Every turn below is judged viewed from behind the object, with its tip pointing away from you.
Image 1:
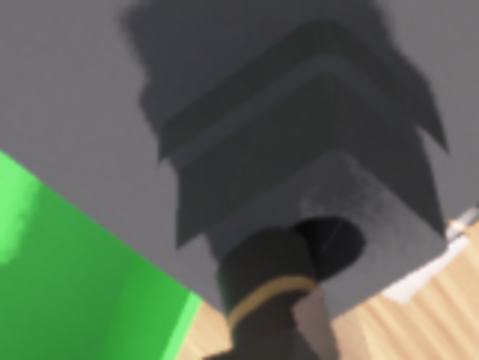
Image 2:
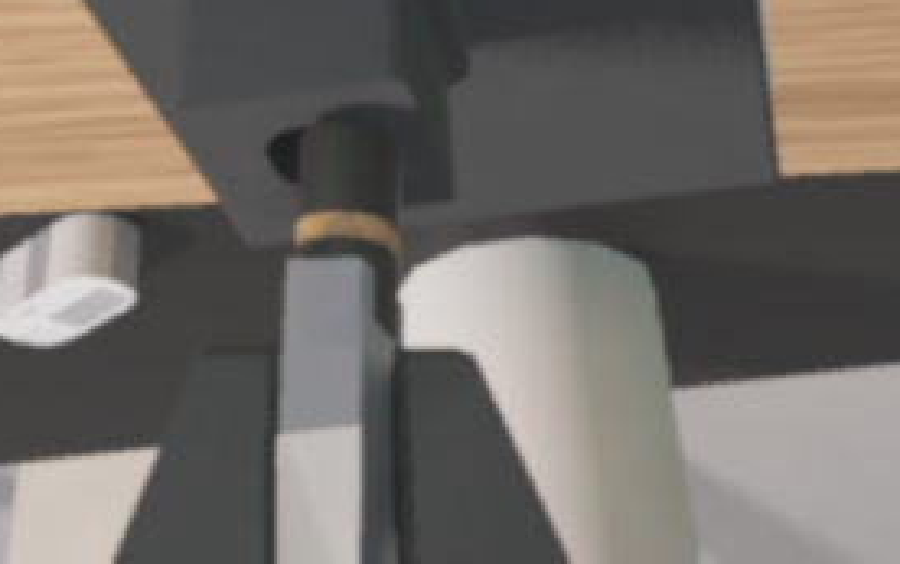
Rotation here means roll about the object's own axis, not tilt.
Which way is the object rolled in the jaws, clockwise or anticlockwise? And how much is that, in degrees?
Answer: 16 degrees anticlockwise
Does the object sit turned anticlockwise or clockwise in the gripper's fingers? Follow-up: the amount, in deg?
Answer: 16 degrees anticlockwise
